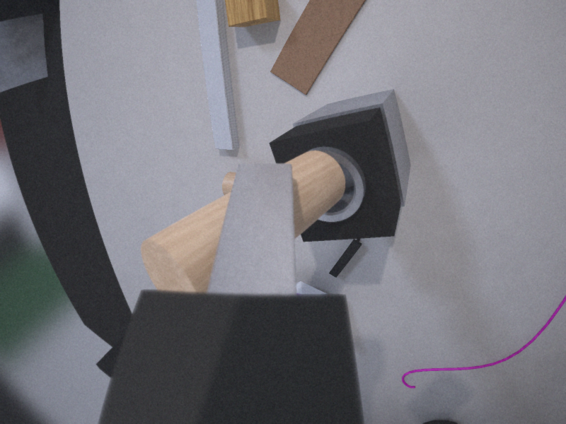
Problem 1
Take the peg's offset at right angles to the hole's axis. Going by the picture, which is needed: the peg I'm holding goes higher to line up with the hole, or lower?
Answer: lower
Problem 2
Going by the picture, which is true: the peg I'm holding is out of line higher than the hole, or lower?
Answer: higher
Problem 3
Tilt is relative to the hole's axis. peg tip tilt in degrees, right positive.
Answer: 11
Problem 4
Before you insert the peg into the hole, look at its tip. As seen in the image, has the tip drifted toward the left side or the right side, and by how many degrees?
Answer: The right side, 11 degrees
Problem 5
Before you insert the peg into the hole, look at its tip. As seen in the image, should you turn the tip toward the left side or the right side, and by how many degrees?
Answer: The left side, 11 degrees
